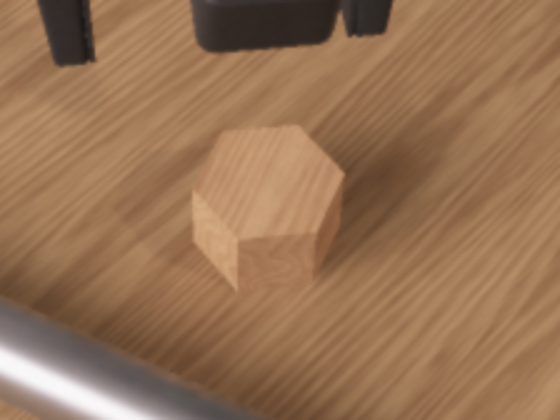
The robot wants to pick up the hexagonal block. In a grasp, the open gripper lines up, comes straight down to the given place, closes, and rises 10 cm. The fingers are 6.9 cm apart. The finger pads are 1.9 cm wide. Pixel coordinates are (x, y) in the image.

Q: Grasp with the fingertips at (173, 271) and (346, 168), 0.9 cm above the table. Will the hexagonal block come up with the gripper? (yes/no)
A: yes
